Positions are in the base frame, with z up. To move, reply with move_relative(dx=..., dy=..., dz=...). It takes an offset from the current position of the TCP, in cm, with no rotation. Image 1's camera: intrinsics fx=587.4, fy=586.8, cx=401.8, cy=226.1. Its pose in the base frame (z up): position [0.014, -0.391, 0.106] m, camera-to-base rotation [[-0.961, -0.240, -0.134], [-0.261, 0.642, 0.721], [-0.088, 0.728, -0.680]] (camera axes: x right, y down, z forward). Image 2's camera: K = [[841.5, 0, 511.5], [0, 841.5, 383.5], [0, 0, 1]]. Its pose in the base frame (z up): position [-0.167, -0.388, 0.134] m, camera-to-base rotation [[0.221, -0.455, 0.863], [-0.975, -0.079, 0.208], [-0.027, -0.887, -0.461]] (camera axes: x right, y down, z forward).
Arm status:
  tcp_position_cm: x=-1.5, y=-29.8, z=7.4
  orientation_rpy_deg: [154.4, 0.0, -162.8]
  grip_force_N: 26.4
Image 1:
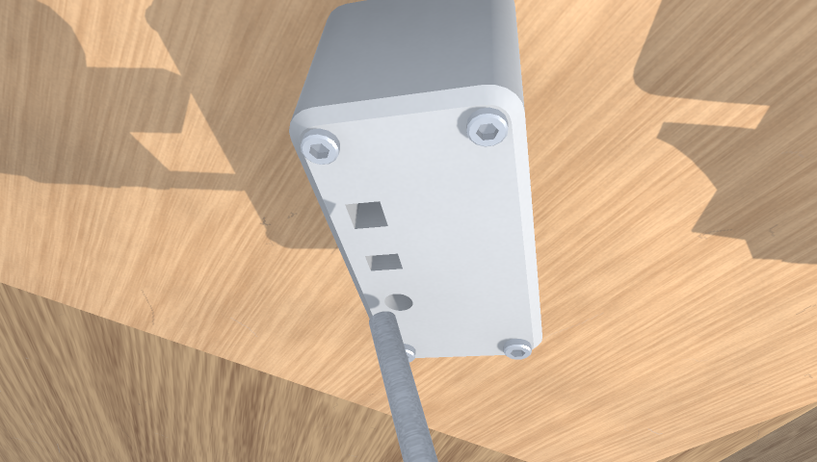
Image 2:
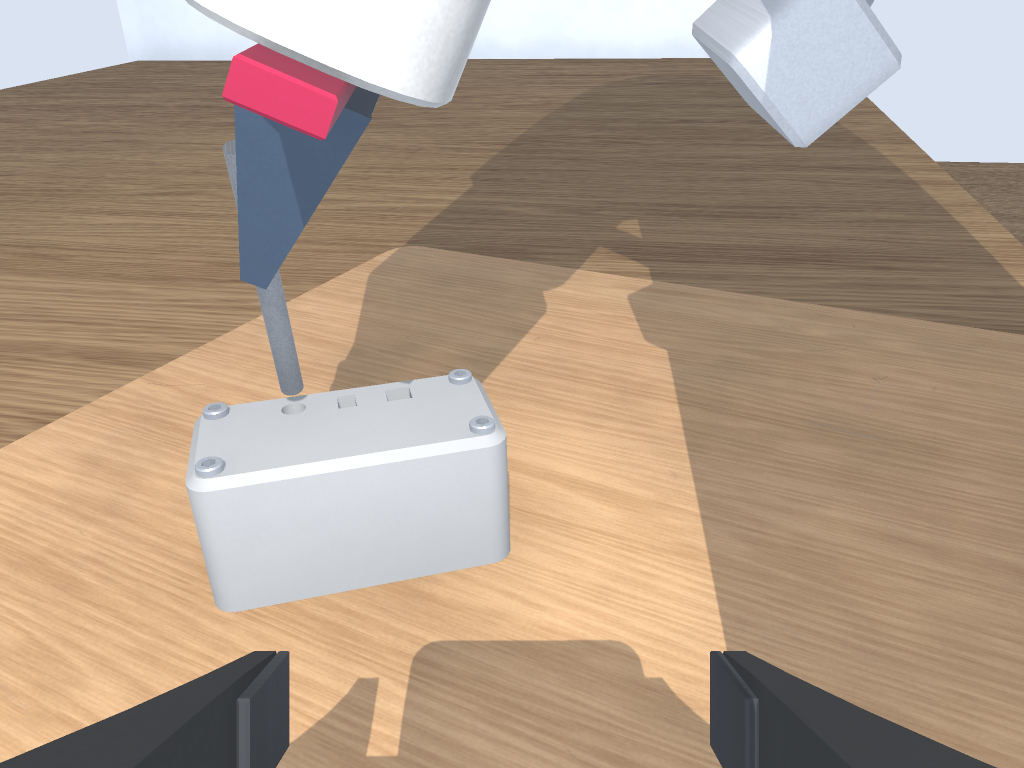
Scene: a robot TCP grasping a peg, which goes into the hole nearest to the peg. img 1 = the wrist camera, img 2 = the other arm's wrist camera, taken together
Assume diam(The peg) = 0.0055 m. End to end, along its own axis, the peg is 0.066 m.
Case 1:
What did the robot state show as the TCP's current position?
x=-1.5, y=-29.8, z=7.4
